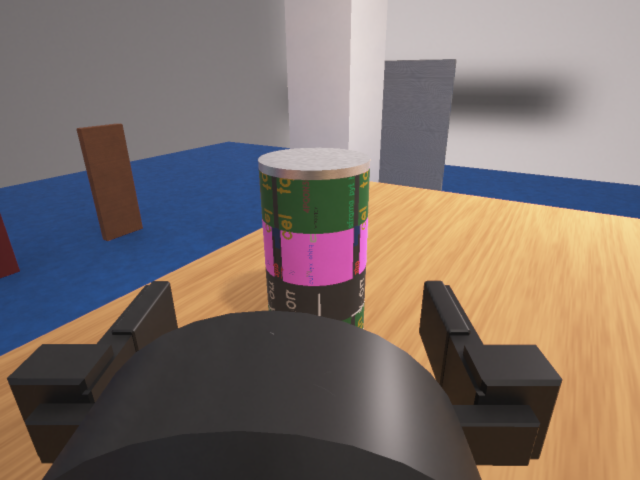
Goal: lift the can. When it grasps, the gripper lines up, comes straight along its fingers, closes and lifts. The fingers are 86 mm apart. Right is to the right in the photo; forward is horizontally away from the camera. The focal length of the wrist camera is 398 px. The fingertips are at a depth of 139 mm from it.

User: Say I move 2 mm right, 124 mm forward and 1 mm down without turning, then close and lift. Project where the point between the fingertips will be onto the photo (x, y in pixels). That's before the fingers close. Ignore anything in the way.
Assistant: [310, 202]

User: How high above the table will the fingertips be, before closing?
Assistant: 92 mm

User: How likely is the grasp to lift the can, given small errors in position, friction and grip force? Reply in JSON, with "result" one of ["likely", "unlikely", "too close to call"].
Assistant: {"result": "likely"}

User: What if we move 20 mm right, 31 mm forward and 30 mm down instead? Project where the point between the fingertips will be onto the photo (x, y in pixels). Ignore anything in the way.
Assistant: [347, 326]

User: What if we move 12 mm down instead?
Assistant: [298, 335]
